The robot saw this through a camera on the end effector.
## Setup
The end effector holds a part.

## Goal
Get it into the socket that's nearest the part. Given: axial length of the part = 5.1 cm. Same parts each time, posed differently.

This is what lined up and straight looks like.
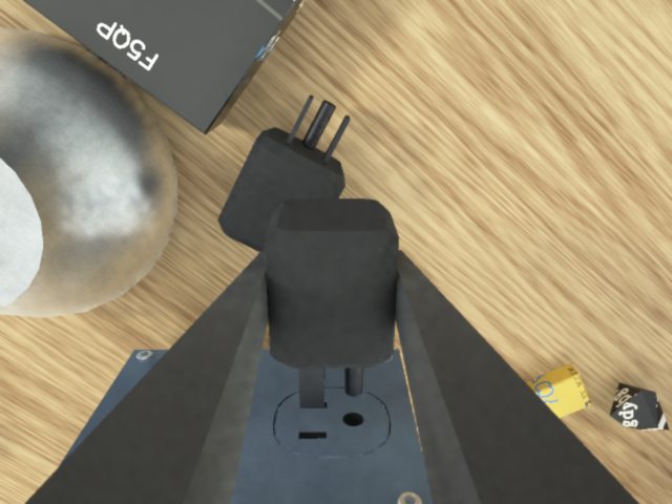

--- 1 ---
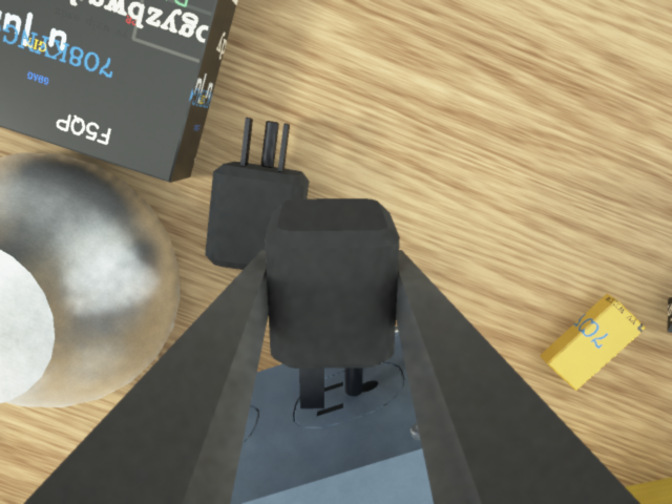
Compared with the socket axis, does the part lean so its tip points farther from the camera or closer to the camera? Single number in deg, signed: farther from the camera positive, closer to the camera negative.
+13
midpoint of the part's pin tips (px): [331, 392]
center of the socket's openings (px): [348, 392]
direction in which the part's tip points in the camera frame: [0.00, 0.93, 0.36]

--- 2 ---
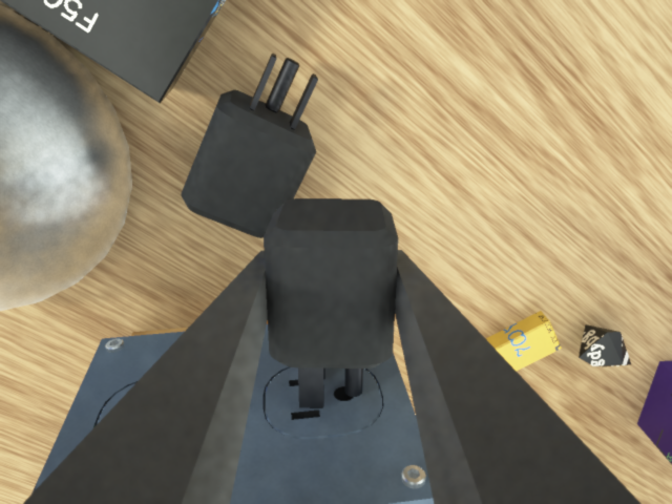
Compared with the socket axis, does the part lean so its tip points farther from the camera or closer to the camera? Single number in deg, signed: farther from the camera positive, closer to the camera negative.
-6
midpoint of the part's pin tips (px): [331, 392]
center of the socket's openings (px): [322, 395]
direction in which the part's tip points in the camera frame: [0.00, 0.93, 0.36]

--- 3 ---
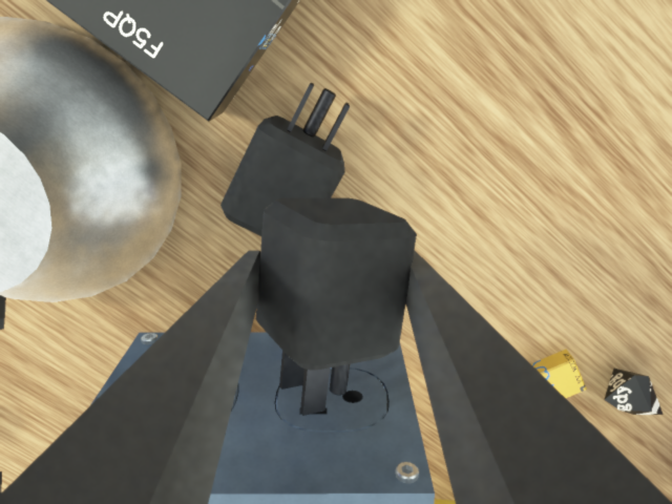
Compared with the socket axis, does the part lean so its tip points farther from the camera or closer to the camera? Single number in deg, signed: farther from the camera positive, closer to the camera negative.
-4
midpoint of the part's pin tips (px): [318, 395]
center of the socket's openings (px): [332, 396]
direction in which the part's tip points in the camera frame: [-0.11, 0.95, 0.29]

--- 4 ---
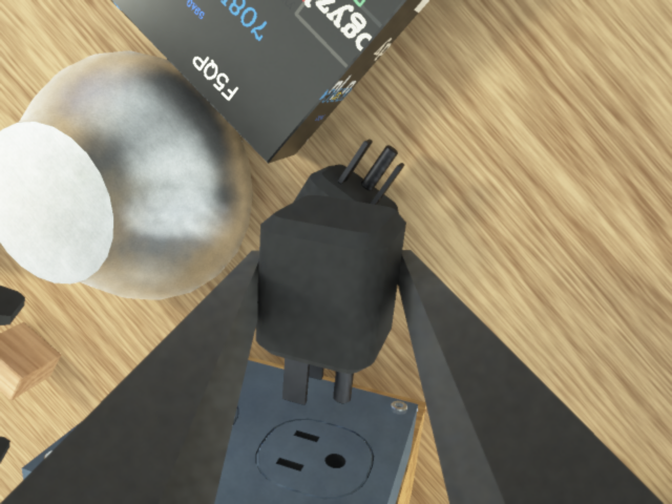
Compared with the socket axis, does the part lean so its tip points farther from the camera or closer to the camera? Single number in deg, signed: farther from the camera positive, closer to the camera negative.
0
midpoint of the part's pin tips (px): [321, 393]
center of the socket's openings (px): [315, 454]
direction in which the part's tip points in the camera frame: [-0.09, 0.94, 0.33]

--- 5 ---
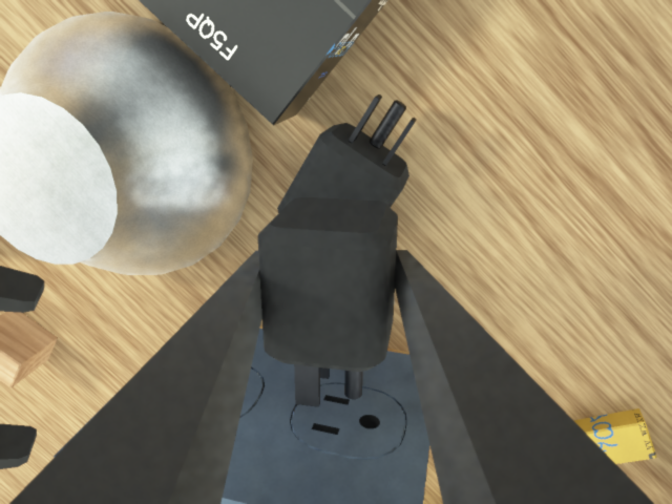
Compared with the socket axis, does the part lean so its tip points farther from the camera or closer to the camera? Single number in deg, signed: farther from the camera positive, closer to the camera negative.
-2
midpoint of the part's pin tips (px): [331, 392]
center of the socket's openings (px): [349, 417]
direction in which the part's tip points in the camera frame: [0.00, 0.93, 0.36]

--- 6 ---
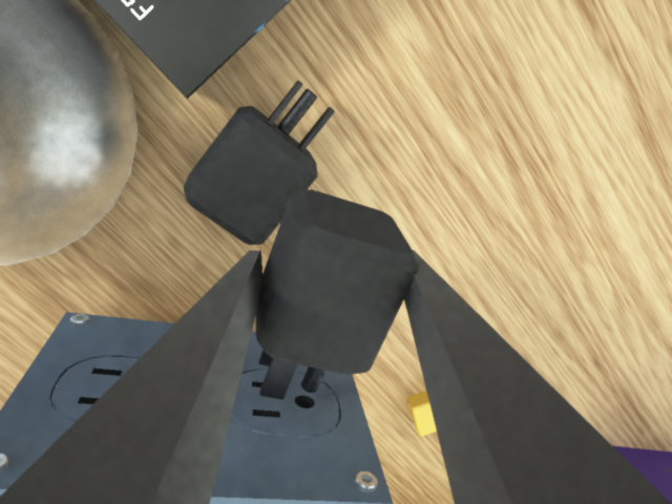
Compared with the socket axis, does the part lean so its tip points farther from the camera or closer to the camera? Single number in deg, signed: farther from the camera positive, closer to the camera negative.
+3
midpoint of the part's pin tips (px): [288, 384]
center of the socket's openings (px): [283, 400]
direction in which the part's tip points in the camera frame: [-0.35, 0.86, 0.37]

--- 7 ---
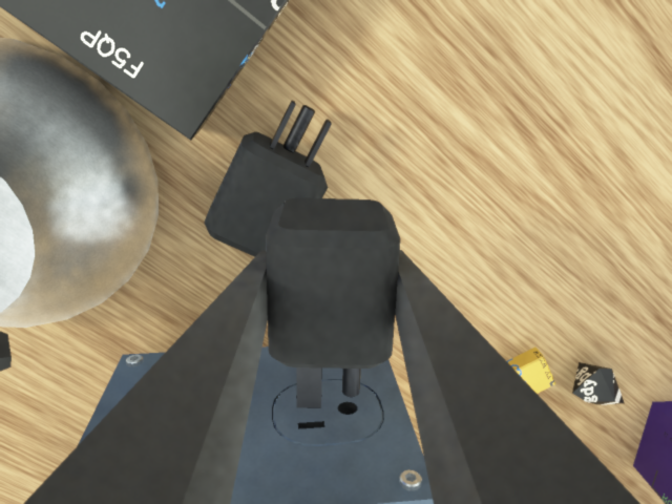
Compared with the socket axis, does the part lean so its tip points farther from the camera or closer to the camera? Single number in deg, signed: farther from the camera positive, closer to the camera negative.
0
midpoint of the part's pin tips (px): [329, 392]
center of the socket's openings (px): [327, 409]
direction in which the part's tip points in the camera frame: [-0.02, 0.93, 0.36]
